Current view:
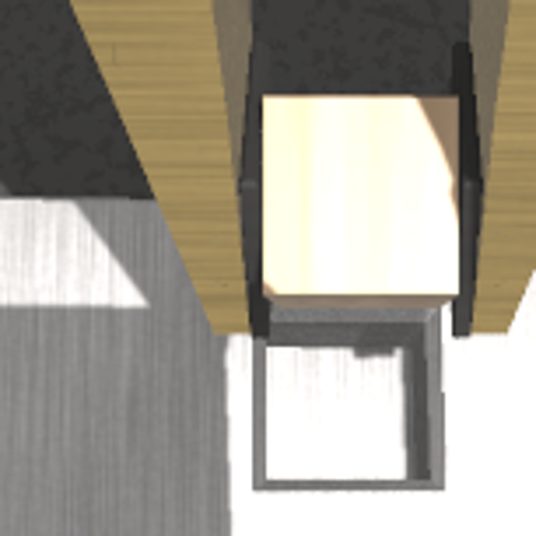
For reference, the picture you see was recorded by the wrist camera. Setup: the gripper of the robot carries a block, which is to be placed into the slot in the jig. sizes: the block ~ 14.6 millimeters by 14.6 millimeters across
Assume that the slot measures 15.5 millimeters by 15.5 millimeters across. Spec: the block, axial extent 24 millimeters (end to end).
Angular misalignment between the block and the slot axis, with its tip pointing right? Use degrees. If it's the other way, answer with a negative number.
1
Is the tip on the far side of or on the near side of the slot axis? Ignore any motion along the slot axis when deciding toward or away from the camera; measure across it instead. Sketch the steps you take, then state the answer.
Tip at (360, 227), slot at (348, 397)
Gap along the axis ≈ 9.7 mm
Pushed straight in, it lands at (349, 261)
Its miss has a component of 127.5 px to the far side
Scale that way ≈ 9.99 px/mm
Offset = 127.5 / 9.99 = 12.8 mm
=> Far side
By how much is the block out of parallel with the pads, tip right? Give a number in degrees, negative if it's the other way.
0
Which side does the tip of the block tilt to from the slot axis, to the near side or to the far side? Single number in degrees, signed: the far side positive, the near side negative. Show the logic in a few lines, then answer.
If it were straight, the block would be seen about 21° from end-on
It's seen about 6° from end-on
Its rear end leans 21 - 6 = 15° to the near side, so its tip points to the far side
=> 15
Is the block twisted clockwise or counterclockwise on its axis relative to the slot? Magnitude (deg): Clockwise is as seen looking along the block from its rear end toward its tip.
0°
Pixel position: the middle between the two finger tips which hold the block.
(360, 265)
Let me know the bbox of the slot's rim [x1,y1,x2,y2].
[266, 317, 432, 478]
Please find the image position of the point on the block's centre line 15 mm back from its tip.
(360, 209)
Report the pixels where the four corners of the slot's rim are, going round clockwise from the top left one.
(266, 317), (427, 319), (432, 478), (267, 478)
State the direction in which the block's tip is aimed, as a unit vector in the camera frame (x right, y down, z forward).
[0.00, 0.00, 1.00]
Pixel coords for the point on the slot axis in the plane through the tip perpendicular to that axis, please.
(359, 371)
